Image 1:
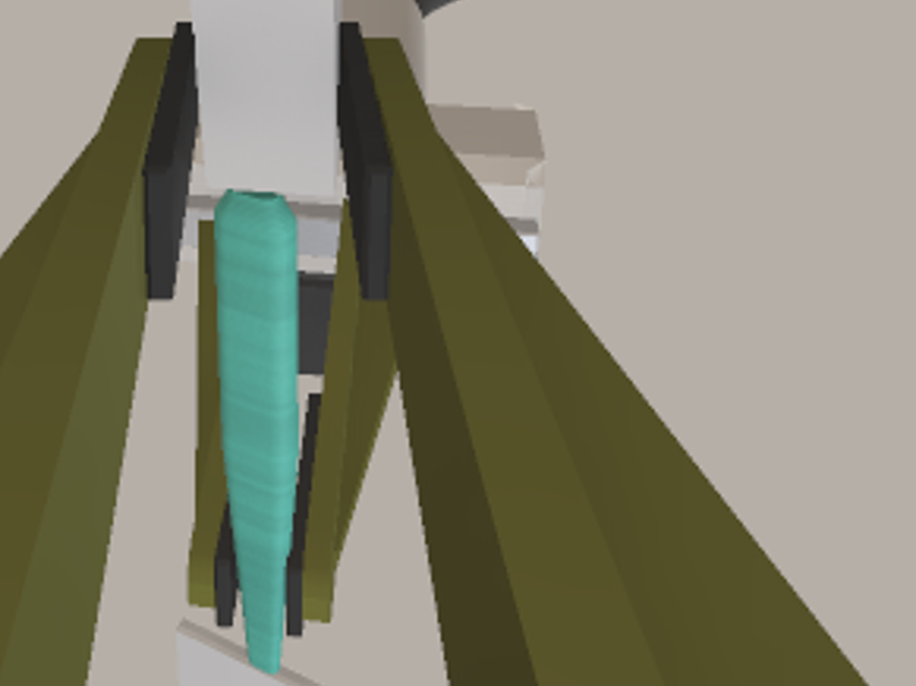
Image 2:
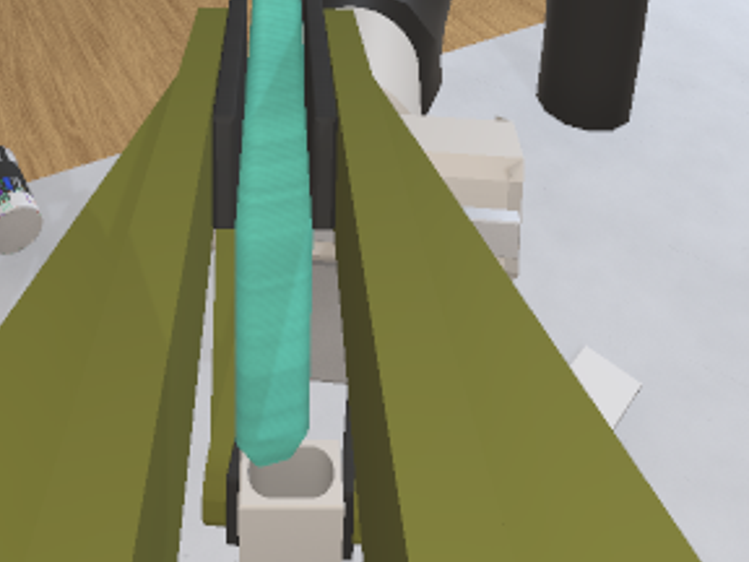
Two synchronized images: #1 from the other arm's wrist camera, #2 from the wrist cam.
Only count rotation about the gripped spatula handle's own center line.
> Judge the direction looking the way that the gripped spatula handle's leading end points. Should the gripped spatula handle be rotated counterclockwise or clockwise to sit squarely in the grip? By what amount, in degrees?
18° clockwise
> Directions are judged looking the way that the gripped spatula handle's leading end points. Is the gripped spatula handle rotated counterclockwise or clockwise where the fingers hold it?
counterclockwise
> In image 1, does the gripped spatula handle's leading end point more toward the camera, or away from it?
toward
